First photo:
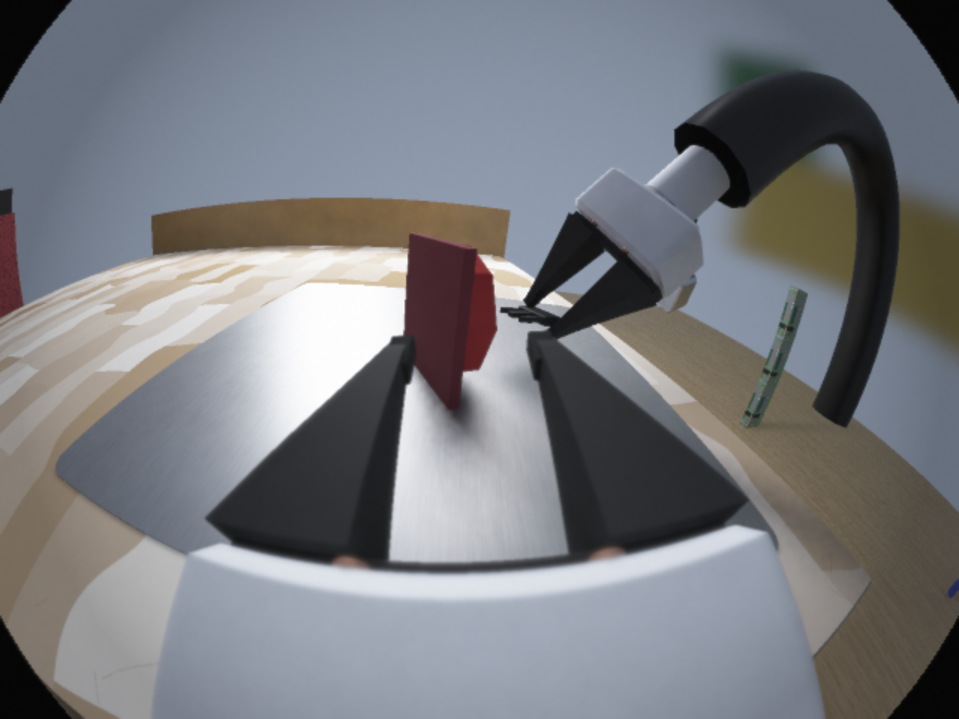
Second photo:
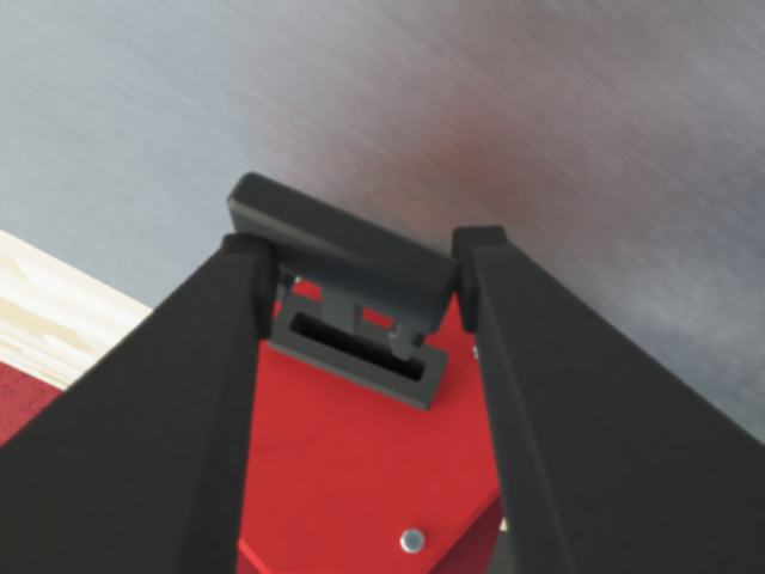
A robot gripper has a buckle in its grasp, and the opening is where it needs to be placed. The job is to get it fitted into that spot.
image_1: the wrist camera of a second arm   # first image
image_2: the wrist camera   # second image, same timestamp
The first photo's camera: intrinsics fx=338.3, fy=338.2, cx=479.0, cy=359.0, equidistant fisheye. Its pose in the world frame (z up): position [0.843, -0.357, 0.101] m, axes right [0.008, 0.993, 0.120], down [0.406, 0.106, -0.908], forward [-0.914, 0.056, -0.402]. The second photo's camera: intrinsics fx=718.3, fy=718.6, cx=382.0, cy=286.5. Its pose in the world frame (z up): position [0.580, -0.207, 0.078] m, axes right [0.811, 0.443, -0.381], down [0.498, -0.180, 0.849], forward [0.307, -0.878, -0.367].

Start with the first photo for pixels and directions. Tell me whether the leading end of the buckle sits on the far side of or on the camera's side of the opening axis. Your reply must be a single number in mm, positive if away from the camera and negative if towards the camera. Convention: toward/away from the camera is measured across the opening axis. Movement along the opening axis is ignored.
-2
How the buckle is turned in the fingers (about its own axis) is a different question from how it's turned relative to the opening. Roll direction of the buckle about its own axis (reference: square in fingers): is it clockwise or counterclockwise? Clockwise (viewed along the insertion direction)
clockwise
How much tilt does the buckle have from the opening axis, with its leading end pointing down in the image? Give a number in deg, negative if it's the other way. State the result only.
-3
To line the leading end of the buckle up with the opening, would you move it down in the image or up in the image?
down
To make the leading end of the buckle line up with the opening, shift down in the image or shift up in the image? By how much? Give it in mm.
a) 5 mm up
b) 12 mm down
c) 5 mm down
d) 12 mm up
c
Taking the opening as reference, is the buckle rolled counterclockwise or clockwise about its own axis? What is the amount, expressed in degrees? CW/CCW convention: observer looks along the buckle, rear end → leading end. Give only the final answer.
clockwise, 3°
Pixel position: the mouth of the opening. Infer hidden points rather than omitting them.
(470, 323)
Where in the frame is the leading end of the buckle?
(510, 314)
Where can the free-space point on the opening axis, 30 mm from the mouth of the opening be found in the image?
(508, 321)
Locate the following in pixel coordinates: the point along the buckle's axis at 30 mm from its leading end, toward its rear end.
(543, 315)
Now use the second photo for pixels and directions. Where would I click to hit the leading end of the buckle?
(342, 319)
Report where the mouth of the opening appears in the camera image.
(357, 346)
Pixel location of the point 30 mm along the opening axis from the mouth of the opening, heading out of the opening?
(353, 294)
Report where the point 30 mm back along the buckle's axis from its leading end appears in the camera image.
(342, 239)
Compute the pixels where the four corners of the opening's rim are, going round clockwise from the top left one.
(297, 310), (427, 362), (419, 383), (287, 330)
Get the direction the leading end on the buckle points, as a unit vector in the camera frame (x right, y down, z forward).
[-0.05, 0.42, 0.90]
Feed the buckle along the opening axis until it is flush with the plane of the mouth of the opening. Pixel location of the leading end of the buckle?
(347, 368)
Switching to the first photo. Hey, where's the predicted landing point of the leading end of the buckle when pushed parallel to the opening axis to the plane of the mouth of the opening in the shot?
(471, 315)
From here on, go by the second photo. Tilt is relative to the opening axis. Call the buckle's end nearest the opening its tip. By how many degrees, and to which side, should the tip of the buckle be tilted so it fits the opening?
2° to the right
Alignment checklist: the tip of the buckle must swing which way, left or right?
right
